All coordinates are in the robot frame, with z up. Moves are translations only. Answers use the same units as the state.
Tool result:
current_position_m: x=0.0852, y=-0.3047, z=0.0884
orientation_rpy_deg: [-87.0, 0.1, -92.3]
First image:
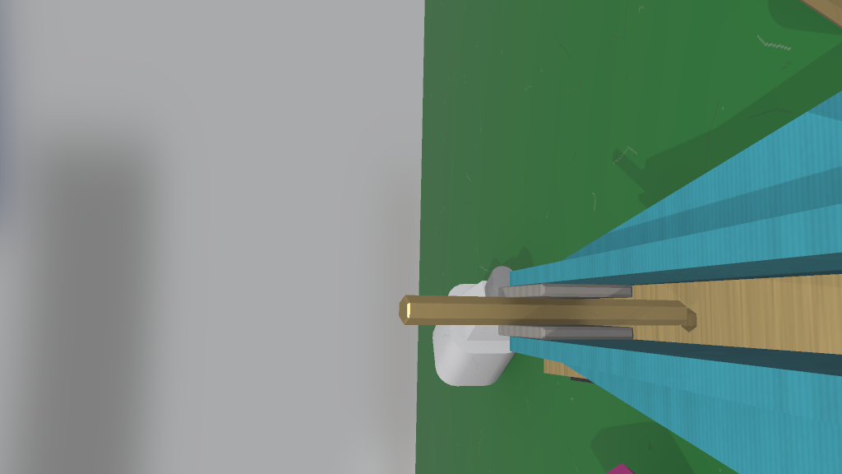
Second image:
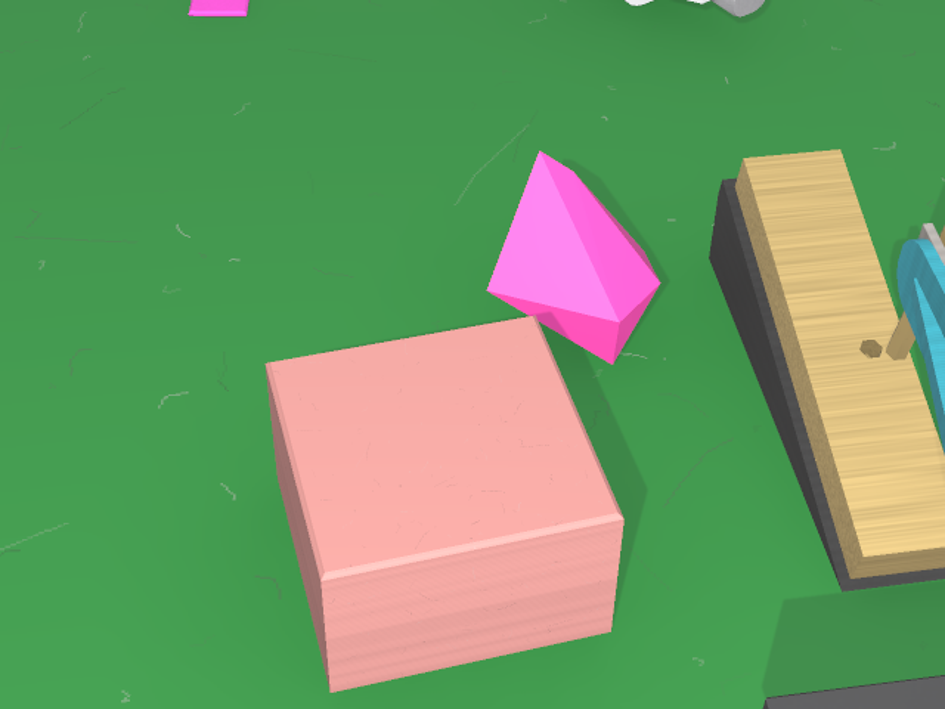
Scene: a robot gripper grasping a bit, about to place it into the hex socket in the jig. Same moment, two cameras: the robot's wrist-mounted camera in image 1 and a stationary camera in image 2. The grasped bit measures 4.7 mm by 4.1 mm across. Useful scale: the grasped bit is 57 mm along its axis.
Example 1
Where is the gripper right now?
x=0.0852, y=-0.3047, z=0.0884
